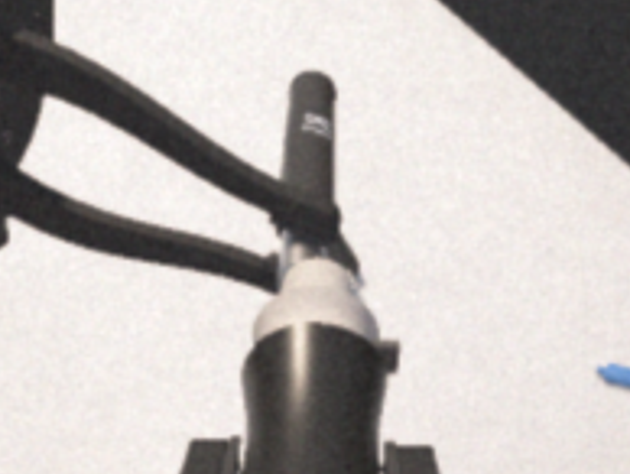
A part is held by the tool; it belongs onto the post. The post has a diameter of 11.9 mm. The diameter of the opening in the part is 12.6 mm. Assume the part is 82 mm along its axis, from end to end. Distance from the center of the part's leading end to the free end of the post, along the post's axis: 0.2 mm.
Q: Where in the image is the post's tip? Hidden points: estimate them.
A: (301, 285)

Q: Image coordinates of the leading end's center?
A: (317, 287)

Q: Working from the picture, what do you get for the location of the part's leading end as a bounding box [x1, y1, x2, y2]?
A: [283, 258, 352, 315]

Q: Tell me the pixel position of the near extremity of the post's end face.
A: (301, 268)

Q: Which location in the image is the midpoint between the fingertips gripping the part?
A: (312, 452)

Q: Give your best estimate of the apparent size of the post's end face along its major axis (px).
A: 41 px

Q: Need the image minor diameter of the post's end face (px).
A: 34 px

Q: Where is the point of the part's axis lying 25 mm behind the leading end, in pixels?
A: (315, 351)

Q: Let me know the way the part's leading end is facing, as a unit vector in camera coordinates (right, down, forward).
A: [-0.01, -0.61, 0.79]

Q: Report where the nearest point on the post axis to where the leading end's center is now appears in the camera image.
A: (301, 285)

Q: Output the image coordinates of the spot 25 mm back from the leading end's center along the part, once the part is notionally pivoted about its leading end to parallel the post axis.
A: (315, 351)

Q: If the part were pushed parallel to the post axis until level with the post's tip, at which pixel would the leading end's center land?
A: (317, 287)
